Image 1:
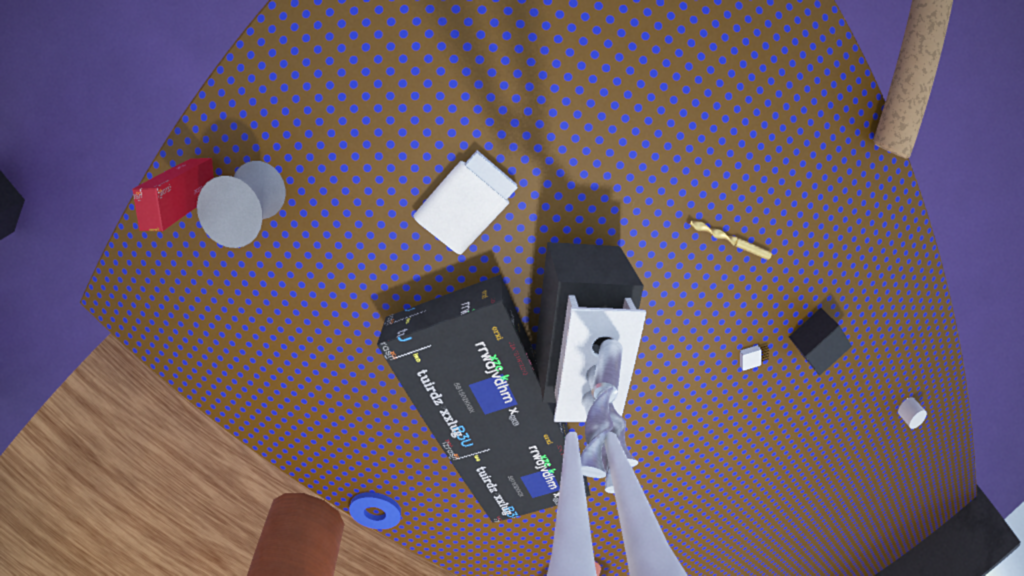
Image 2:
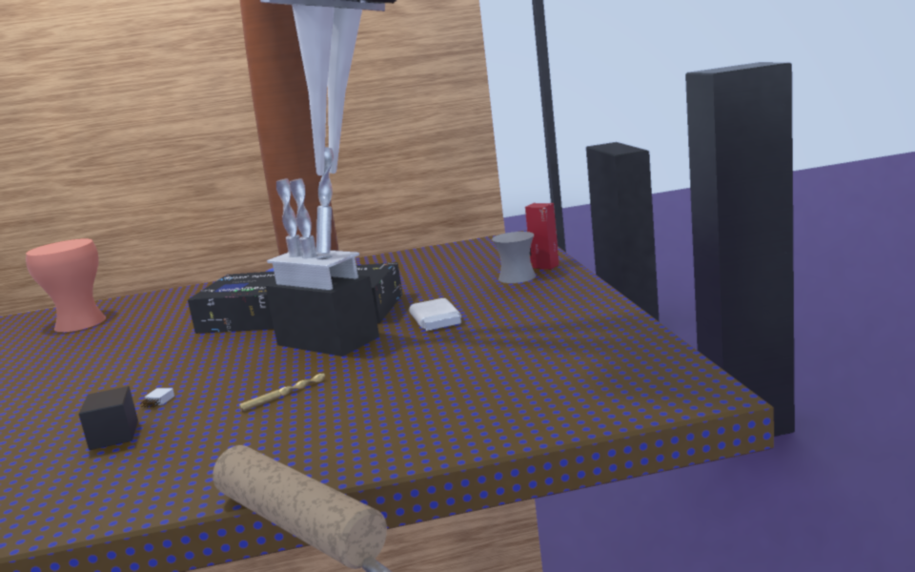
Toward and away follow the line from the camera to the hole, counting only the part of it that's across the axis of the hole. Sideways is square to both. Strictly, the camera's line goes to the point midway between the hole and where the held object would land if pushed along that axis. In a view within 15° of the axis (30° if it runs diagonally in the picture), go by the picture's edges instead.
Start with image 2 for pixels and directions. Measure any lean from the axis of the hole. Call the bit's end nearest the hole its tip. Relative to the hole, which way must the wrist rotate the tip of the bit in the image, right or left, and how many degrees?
Right, 12 degrees
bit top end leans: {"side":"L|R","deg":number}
{"side":"R","deg":12}
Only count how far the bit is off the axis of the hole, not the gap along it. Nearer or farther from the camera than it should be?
nearer
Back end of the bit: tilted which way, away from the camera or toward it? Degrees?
Away from the camera, 12°
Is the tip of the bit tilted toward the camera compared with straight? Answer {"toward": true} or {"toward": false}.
{"toward": true}
